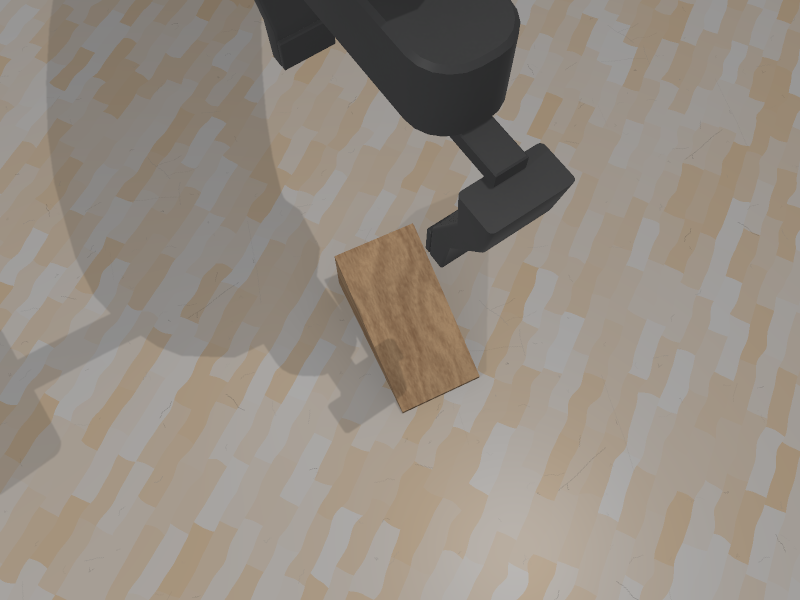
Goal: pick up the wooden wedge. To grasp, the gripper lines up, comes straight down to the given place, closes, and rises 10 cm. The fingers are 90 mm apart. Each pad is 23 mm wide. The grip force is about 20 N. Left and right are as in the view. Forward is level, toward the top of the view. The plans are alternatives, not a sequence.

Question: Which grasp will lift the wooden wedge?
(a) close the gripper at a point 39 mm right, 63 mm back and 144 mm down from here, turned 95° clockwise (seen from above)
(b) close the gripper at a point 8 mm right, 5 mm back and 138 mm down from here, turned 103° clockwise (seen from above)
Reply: (b)

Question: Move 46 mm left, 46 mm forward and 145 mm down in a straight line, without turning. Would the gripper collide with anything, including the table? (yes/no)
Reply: yes

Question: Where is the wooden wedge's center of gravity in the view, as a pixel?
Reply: [398, 303]

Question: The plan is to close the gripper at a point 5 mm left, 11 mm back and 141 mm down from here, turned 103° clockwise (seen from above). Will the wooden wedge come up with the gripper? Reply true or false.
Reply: true

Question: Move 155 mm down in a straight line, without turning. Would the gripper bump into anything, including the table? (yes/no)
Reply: yes

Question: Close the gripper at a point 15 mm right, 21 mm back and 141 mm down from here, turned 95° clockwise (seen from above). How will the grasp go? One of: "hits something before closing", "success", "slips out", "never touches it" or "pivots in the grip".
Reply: success
